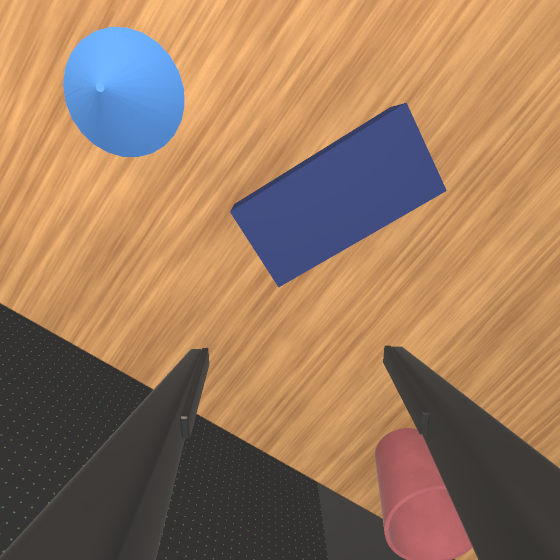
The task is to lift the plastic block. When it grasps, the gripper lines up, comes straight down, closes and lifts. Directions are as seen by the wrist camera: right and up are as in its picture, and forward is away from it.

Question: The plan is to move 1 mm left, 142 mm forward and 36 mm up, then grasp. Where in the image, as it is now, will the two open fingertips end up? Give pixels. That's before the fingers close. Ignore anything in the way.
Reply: (241, 271) and (334, 270)

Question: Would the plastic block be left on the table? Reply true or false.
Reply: true
